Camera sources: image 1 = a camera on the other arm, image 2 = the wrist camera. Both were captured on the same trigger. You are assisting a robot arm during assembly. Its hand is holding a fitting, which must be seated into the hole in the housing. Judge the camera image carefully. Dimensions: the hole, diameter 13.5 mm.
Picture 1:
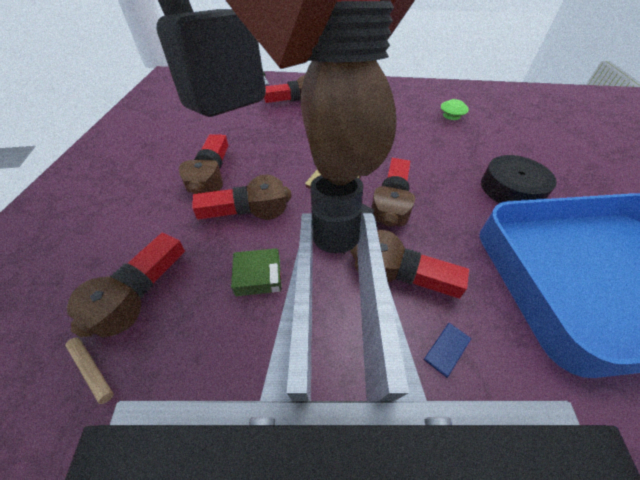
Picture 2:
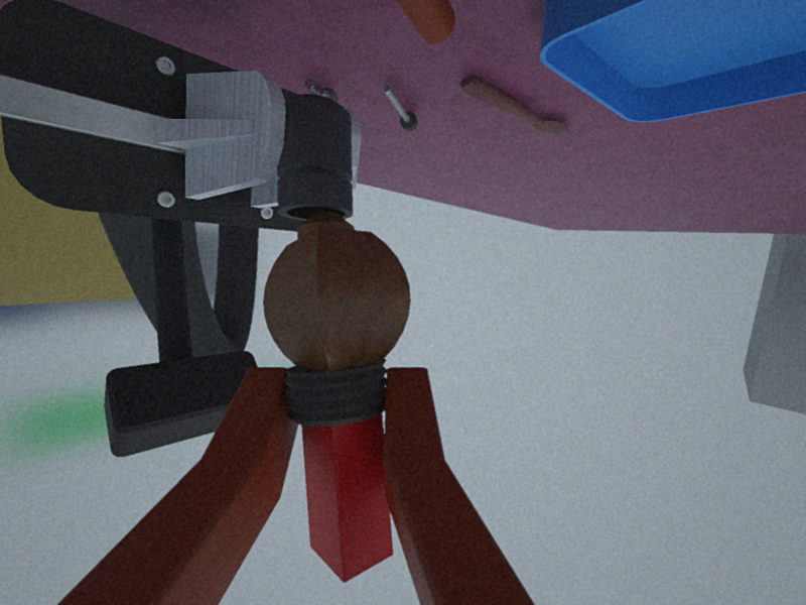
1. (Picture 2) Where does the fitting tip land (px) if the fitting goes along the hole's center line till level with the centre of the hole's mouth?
(325, 213)
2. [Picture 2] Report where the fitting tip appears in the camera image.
(325, 214)
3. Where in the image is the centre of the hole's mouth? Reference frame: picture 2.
(316, 213)
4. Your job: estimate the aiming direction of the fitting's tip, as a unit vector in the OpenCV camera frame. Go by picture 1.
[0.02, 0.81, 0.59]
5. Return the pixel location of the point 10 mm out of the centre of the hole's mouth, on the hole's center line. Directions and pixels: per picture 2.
(317, 256)
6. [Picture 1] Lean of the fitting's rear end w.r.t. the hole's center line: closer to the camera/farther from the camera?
farther
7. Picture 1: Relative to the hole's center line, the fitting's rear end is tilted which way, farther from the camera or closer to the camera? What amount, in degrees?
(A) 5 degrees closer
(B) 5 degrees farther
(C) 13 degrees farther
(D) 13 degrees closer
B
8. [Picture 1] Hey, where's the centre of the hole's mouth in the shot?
(336, 185)
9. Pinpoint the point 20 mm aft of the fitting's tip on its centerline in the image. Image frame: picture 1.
(341, 117)
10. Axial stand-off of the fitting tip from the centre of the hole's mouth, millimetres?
0.4 mm
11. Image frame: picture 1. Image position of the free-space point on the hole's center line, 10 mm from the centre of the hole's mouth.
(337, 156)
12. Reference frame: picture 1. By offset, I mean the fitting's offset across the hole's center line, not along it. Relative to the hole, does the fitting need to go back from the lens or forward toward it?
Forward toward the lens, 1.8 mm.
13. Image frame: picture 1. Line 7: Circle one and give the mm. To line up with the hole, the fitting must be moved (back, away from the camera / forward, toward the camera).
Forward, toward the camera, 1.8 mm
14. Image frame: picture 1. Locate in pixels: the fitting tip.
(340, 181)
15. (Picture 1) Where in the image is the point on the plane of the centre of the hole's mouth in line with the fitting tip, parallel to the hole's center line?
(340, 182)
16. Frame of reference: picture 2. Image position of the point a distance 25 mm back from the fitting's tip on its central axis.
(333, 321)
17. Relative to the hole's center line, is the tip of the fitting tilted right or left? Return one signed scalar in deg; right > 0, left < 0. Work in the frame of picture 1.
0
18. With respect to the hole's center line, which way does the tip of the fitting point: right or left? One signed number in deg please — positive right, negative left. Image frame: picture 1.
0
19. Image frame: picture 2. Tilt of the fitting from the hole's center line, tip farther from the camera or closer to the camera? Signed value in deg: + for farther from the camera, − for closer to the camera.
4
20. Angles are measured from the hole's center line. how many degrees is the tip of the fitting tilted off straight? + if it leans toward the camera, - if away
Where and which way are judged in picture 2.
-4°
